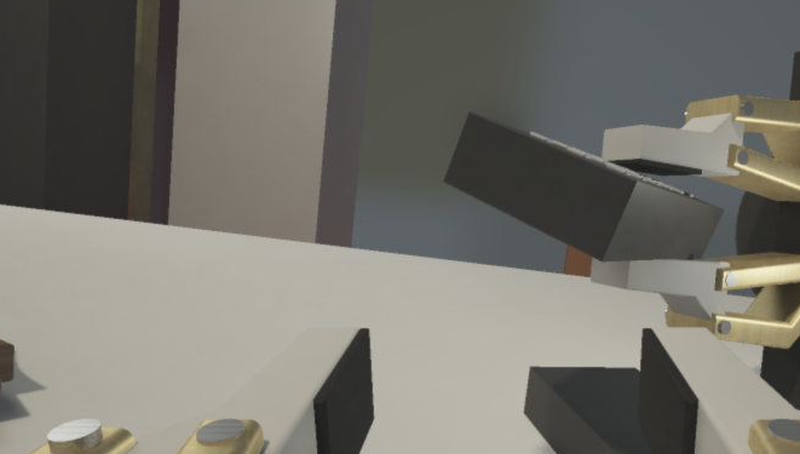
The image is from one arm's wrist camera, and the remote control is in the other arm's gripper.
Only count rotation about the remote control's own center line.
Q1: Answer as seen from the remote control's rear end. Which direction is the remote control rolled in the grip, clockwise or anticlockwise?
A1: anticlockwise
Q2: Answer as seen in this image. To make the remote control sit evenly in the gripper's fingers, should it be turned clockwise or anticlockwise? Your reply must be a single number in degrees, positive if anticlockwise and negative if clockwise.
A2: 19
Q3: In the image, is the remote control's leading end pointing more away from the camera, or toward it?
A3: toward
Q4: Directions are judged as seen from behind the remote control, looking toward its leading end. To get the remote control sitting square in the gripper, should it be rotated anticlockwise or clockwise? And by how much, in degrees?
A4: clockwise, 19°
